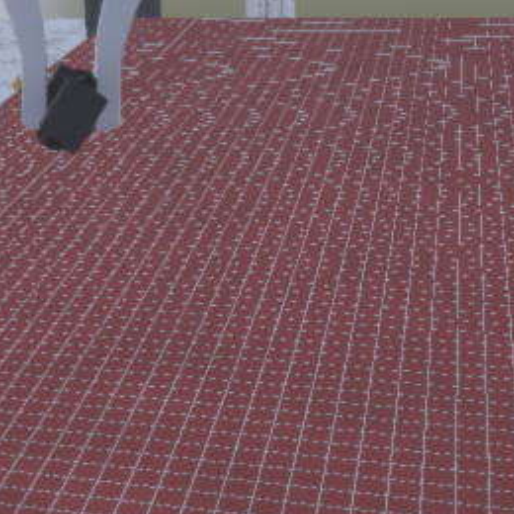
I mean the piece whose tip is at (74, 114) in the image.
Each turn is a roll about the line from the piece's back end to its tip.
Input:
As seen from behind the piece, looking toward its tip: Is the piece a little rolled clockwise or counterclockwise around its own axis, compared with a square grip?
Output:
counterclockwise
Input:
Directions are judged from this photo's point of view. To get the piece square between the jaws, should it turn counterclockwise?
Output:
yes
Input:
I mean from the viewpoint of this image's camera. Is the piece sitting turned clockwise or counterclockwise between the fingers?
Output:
clockwise
